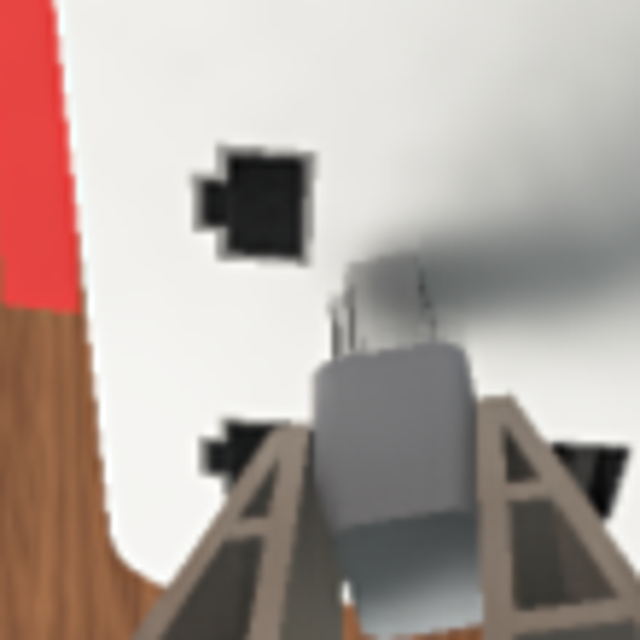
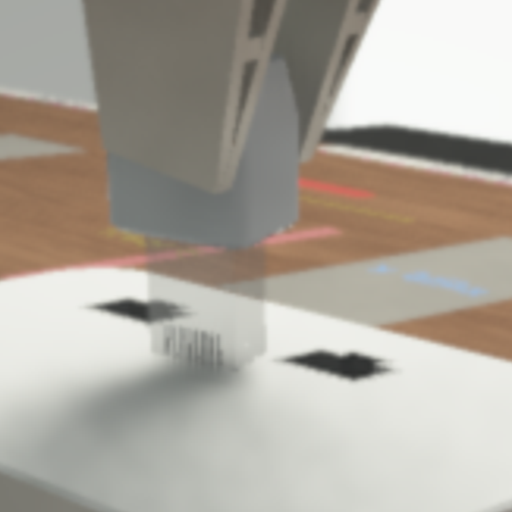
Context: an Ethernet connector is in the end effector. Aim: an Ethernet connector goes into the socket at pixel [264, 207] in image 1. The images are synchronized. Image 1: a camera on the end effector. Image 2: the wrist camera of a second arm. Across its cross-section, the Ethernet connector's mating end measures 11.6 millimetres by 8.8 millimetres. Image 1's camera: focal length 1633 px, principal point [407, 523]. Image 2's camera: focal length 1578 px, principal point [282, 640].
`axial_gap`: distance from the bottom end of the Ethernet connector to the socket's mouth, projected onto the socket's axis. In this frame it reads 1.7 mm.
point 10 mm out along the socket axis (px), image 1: [256, 286]
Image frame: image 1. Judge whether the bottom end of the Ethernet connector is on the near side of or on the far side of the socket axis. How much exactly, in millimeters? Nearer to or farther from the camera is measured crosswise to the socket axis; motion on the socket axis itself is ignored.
9.0 mm to the far side
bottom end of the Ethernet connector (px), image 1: [391, 302]
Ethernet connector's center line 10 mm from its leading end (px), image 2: [206, 269]
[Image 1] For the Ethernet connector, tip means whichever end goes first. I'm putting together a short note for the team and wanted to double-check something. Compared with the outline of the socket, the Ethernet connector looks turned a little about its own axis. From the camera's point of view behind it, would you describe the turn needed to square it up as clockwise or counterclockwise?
Clockwise
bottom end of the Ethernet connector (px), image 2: [208, 354]
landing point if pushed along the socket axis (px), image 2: [208, 368]
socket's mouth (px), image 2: [337, 365]
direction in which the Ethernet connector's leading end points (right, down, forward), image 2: [0.00, 0.86, 0.51]
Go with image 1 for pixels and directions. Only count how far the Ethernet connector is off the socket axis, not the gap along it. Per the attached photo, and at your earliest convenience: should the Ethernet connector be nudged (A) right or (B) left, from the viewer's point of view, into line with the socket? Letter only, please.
B
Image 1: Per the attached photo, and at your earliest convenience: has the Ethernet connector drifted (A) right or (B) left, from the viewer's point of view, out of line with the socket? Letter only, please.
A
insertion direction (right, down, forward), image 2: [-0.02, 0.90, 0.43]
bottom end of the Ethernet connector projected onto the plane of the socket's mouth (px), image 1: [392, 289]
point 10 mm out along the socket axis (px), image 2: [340, 280]
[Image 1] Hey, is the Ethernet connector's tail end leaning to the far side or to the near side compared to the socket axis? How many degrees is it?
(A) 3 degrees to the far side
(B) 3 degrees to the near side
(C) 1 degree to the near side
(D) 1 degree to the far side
B
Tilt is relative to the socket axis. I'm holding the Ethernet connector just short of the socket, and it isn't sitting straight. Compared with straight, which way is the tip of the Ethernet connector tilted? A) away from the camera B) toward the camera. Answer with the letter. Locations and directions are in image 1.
A
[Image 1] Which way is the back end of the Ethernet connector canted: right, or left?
It's canted right.
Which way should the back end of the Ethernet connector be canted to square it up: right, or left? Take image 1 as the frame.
It should be canted left.
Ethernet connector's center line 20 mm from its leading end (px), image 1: [406, 460]
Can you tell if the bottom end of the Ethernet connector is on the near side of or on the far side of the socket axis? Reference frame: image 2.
near side
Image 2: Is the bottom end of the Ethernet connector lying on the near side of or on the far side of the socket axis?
near side
